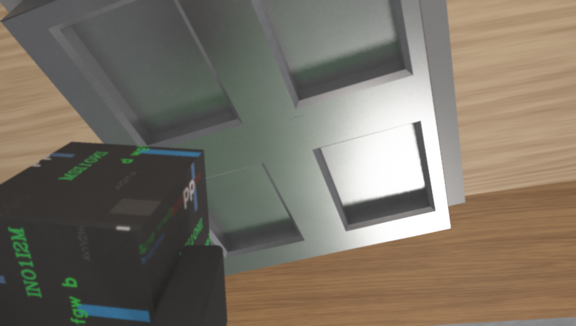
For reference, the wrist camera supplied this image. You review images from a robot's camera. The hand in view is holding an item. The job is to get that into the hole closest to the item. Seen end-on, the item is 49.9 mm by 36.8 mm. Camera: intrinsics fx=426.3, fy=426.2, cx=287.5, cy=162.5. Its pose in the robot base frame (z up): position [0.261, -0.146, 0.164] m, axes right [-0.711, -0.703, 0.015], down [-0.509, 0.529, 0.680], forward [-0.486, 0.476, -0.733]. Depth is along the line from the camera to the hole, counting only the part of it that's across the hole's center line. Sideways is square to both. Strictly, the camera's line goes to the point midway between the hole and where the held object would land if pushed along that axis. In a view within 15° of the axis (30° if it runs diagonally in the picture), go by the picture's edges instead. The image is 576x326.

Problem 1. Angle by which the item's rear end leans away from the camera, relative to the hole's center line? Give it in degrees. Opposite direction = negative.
-14

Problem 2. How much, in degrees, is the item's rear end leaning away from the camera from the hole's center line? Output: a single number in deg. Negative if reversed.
-14

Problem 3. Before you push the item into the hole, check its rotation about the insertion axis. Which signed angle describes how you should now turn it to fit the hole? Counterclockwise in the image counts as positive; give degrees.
+19°

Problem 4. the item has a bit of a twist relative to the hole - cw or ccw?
cw

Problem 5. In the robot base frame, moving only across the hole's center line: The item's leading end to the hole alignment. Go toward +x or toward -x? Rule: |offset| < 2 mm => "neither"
+x

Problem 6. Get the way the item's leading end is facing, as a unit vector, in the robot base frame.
[-0.33, 0.14, -0.94]

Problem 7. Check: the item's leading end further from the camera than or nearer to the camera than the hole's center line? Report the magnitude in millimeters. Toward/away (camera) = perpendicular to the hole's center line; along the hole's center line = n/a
Further, 11.9 mm

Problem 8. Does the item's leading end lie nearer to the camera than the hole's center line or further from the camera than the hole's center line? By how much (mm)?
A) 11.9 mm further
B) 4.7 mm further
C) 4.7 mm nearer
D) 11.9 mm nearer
A

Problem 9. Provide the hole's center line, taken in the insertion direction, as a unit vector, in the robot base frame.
[0.00, 0.00, -1.00]

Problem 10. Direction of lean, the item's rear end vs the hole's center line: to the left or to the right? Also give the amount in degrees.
Left, 15°

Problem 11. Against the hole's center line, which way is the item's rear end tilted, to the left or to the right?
Left
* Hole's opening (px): [154, 81]
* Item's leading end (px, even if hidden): [148, 224]
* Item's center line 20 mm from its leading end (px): [114, 267]
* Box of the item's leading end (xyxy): [76, 143, 212, 296]
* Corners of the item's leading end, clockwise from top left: [76, 143], [202, 151], [212, 296], [104, 285]
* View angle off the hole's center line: 35°
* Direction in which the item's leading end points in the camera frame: [0.12, -0.40, 0.91]
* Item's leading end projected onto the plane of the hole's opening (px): [179, 117]
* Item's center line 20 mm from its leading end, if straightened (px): [131, 286]
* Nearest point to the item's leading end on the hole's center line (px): [112, 186]
